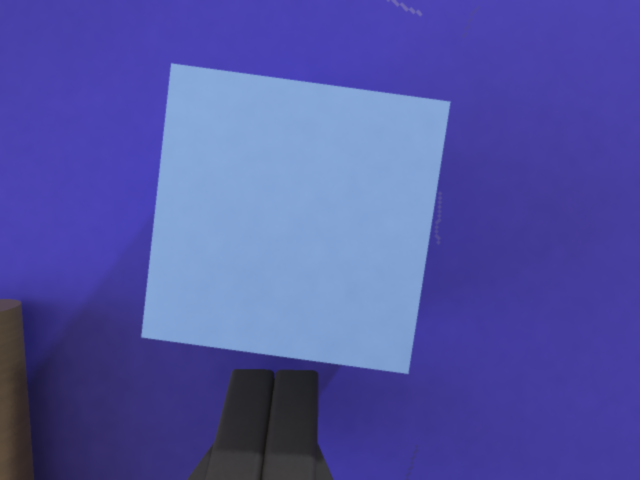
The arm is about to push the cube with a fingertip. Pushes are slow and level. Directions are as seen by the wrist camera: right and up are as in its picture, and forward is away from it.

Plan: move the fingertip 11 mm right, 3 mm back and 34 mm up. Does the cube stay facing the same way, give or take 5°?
No.

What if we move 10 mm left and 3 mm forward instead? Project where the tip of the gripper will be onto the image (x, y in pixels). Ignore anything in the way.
(233, 392)
